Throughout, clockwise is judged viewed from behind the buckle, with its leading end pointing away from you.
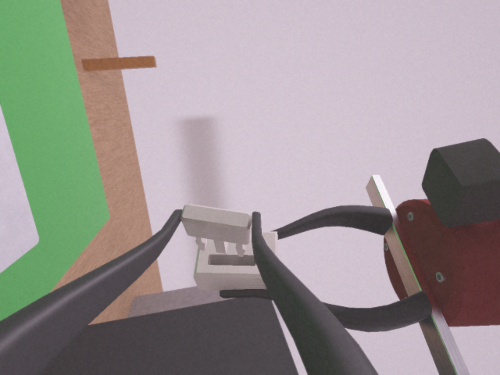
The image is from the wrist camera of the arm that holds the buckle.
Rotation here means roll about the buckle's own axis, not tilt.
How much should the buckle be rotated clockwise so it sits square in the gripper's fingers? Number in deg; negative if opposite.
-8
